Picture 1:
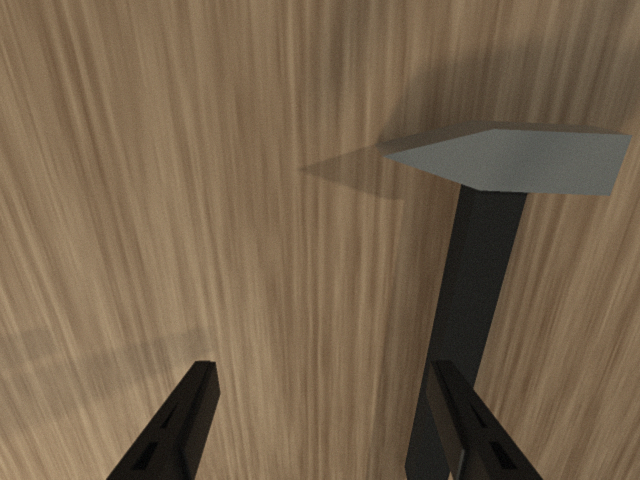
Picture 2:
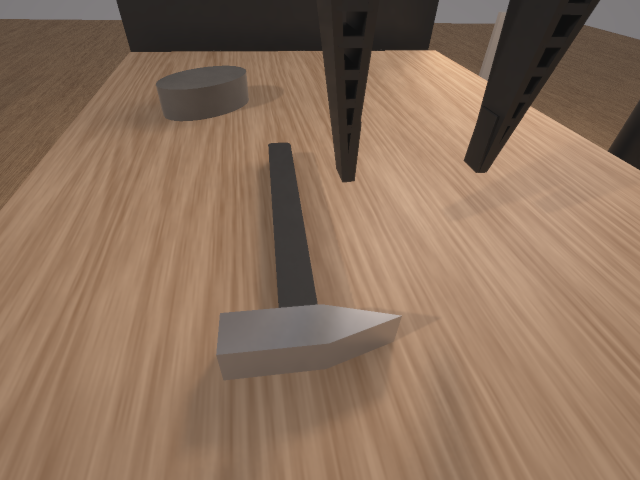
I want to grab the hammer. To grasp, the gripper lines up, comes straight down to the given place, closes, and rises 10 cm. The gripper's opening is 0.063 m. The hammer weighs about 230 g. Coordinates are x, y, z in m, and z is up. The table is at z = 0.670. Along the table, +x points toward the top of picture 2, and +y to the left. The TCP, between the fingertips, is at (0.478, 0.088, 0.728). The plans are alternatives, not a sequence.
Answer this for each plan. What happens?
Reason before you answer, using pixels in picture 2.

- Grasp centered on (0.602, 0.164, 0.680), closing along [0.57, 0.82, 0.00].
Open fingertips: (255, 133) and (312, 154)
Their height above the table: 0.010 m
Way in: clear.
The fingers overlap it by 0.005 m from their tips.
They only catch its edge, so the first finger pushes it aside.
Answer: A finger catches its edge, and pushes it aside.

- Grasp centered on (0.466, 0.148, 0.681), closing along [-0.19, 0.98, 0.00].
Open fingertips: (234, 258) and (345, 247)
Their height above the table: 0.011 m
Way in: clear.
The fingers overlap it by 0.005 m from their tips.
Width at the pads: 0.018 m
Once gripped, the pads press on it head-on.
Weight: about 230 g
Center of mass: (293, 317), 0.044 m horizontally from the middle of where it's gripped
The pads can hold that.
Answer: It's held firmly, and lifts cleanly.

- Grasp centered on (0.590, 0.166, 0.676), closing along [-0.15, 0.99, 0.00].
Open fingertips: (241, 156) and (317, 153)
Their height above the table: 0.006 m
Way in: clear.
The fingers overlap it by 0.010 m from their tips.
Width at the pads: 0.017 m
Once gripped, the pads press on it head-on.
Weight: about 230 g
Center of mass: (293, 317), 0.168 m horizontally from the middle of where it's gripped
That's more twist than the pads can resist.
Answer: It swings in the fingers, since they grip too far from its center of mass.
